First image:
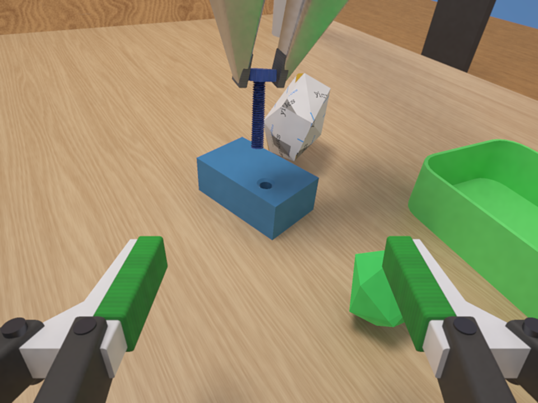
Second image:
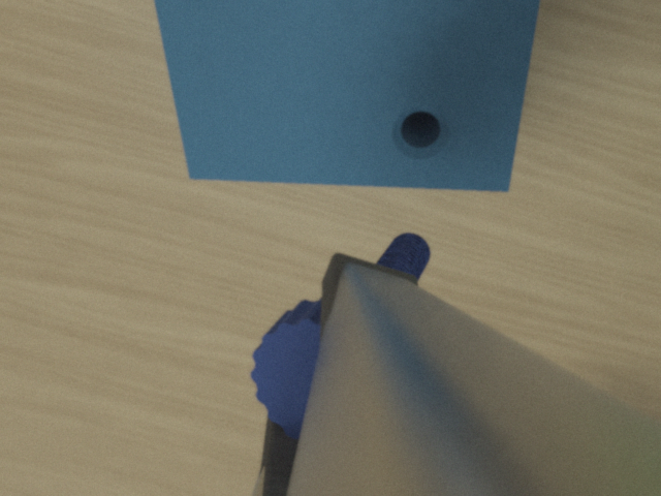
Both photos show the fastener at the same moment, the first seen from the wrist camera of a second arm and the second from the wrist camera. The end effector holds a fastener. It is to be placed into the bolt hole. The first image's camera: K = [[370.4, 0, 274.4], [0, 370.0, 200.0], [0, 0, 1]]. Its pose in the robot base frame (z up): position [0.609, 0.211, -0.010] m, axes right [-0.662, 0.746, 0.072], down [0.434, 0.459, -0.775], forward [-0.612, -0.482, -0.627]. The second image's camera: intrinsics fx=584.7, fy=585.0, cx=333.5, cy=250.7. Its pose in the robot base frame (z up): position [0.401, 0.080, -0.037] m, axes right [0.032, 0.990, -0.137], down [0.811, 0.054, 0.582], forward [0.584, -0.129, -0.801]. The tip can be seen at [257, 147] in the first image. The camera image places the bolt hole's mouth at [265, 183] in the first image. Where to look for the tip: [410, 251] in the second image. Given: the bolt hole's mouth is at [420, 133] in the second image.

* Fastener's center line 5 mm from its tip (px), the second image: [403, 261]
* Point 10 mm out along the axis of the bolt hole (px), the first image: [266, 171]
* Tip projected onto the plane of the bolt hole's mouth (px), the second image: [414, 172]
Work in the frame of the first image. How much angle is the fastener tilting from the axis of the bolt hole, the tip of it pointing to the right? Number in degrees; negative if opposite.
1
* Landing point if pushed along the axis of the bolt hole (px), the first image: [255, 188]
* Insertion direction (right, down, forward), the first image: [-0.07, 0.78, 0.63]
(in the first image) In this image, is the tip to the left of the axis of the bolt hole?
Yes
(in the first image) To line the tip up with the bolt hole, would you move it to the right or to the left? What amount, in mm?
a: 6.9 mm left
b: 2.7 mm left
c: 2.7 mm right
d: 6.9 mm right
d
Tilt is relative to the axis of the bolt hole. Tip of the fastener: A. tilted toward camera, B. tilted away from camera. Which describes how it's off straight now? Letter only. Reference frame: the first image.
A
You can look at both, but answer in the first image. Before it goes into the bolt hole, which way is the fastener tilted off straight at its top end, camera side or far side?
Far side
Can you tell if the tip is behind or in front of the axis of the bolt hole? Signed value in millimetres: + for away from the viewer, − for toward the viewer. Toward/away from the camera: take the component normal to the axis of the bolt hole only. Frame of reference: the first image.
-6.7
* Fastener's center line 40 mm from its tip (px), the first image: [259, 78]
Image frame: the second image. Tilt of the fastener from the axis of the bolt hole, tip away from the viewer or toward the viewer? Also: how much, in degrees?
Away, 13°
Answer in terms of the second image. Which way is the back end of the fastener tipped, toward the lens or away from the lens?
Toward the lens
